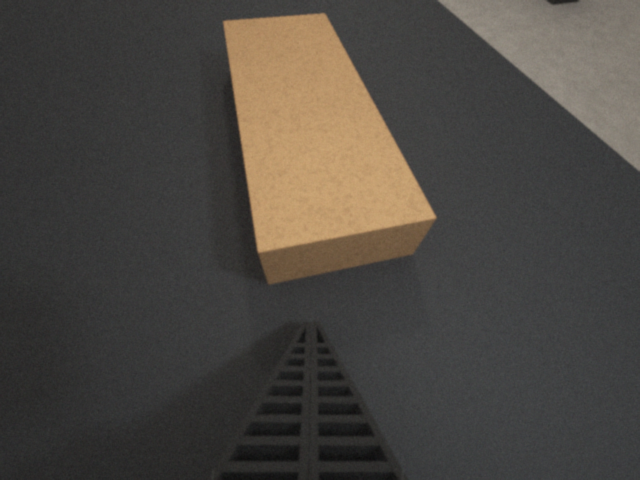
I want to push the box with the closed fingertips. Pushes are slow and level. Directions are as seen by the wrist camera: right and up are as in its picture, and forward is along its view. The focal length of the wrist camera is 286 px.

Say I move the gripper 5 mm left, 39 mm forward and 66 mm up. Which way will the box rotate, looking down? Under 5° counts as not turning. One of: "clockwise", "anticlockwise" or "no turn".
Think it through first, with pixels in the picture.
The push goes from [311, 334] to [303, 194].
In the picture, it goes mostly up.
The center of mass is at [303, 119]. Projected to the push's height, it's at [303, 133].
The push's line passes through the center of mass.
Pushing up, through the center of mass, slides it with almost no turn.
Answer: no turn
